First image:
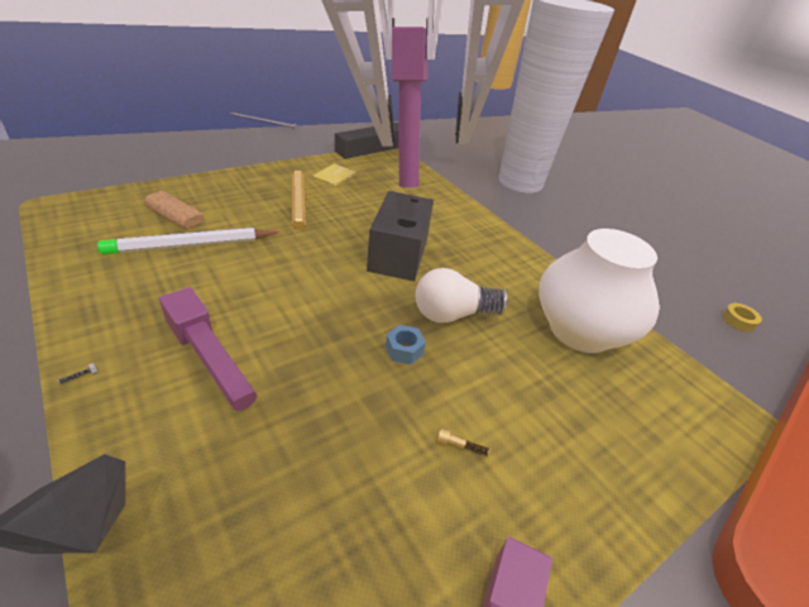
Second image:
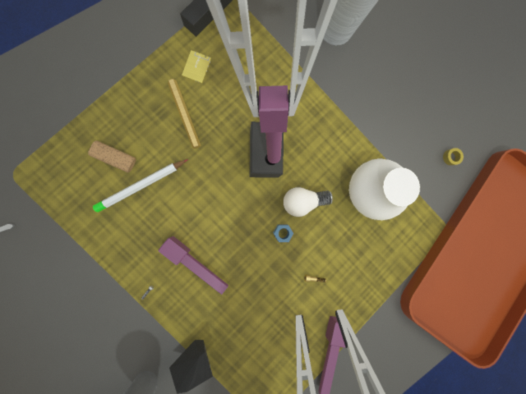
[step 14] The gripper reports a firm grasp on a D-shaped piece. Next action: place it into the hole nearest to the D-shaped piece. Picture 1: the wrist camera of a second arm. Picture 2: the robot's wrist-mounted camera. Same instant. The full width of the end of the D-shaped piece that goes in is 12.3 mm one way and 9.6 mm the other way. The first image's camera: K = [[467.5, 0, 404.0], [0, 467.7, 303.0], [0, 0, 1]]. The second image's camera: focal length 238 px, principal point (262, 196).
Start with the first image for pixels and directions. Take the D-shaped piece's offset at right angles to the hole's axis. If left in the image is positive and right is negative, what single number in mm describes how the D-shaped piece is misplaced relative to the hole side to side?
+1.5 mm
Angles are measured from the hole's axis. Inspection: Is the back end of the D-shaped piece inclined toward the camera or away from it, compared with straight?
The back end is inclined 14° away from the camera.
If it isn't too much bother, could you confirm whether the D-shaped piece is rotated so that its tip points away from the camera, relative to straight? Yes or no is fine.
No
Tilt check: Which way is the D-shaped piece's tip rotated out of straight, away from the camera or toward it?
The tip is rotated 14° toward the camera.
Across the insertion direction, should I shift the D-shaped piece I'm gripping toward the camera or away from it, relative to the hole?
I should shift it away from the camera.
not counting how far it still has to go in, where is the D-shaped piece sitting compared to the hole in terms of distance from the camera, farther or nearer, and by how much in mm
nearer, 3.9 mm
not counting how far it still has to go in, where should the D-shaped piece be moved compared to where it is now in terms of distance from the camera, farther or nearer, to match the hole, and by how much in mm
farther, 3.9 mm
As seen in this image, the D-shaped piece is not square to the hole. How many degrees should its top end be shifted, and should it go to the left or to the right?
7 degrees, to the right
